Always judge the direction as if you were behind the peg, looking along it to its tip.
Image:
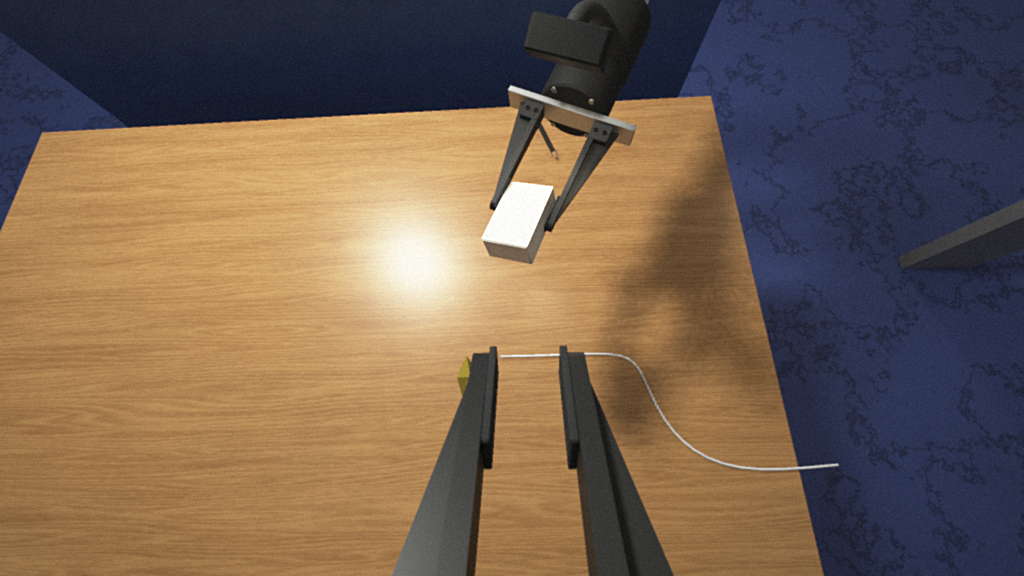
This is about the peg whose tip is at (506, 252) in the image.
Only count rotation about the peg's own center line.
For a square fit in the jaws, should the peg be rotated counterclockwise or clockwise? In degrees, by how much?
counterclockwise, 14°
